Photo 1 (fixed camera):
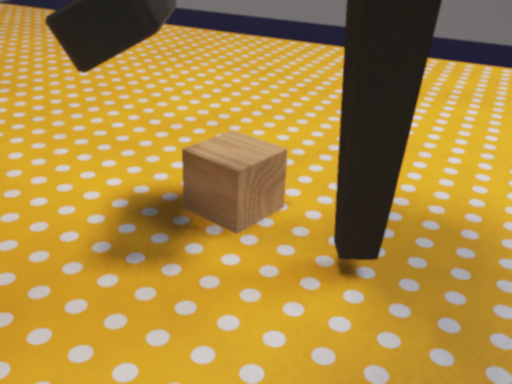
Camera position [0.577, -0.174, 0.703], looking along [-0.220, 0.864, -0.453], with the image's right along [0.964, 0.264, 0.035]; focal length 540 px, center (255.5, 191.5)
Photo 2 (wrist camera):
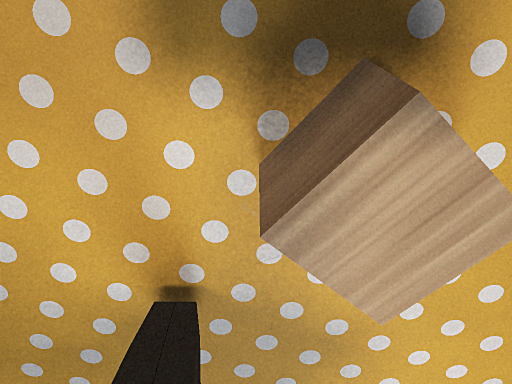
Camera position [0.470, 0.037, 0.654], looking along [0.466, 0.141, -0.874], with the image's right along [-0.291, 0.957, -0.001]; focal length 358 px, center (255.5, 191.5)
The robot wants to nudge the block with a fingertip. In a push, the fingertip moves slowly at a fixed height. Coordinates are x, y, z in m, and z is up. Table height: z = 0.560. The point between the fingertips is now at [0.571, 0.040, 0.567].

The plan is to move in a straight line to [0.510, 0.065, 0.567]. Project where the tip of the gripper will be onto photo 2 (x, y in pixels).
[310, 185]

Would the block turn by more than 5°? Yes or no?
Yes
